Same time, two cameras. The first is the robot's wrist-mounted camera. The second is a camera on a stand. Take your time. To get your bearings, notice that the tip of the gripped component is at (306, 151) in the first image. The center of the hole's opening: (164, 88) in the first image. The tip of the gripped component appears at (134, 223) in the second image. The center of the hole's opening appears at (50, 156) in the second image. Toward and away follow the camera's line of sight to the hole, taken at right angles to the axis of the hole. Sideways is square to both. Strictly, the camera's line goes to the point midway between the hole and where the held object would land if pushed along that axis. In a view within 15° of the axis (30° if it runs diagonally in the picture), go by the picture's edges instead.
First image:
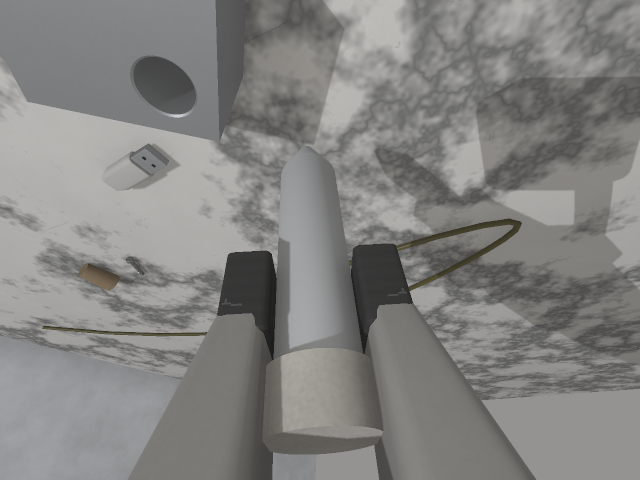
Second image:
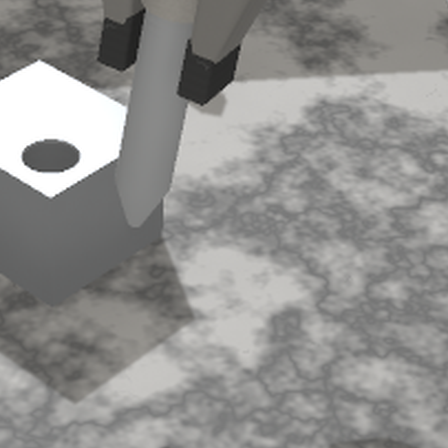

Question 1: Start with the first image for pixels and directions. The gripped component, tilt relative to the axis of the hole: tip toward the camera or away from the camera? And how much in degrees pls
away, 8 degrees
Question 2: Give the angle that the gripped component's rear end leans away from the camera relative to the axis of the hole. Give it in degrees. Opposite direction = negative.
-8
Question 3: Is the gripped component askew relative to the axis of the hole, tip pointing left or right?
left
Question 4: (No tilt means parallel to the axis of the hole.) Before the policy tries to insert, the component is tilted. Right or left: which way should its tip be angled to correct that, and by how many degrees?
Right, 2 degrees
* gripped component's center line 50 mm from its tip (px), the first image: (314, 280)
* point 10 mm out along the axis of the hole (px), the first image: (152, 109)
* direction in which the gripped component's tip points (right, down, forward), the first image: [-0.06, -0.73, 0.68]
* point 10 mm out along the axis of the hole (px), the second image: (50, 128)
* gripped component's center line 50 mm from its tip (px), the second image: (164, 69)
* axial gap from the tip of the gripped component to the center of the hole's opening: 3 mm
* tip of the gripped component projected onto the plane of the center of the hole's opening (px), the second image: (134, 230)
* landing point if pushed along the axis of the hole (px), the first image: (307, 146)
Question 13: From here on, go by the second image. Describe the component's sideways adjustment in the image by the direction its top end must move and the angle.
Left, 8°
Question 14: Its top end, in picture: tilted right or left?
right
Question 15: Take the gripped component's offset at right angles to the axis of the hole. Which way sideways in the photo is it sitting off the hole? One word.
right
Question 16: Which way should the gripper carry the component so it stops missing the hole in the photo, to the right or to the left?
It should carry it to the left.
